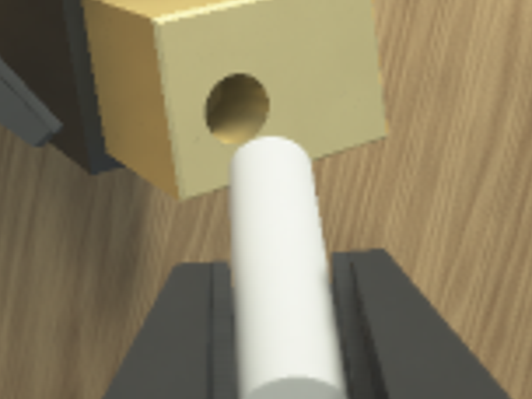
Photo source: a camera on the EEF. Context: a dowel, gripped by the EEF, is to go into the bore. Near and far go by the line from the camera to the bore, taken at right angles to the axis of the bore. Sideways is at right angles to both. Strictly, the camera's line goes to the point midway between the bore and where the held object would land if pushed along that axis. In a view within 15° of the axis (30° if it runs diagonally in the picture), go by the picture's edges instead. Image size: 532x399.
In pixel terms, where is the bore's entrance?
(237, 108)
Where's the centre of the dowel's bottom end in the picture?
(270, 172)
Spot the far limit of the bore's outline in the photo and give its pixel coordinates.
(265, 122)
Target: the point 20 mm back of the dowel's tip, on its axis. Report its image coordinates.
(278, 260)
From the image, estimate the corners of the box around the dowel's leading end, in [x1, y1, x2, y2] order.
[228, 136, 311, 206]
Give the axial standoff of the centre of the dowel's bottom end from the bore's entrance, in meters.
0.0344 m
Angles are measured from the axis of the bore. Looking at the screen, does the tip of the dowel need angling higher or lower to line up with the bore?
Lower
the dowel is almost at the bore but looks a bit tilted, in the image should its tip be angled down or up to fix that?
its tip should be angled down.
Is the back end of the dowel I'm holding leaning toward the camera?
Yes.
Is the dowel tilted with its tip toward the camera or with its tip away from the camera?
It's tilted 15° with its tip away from the camera.
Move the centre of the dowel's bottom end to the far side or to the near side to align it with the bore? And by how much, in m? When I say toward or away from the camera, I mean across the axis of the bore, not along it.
Far side, 0.0109 m
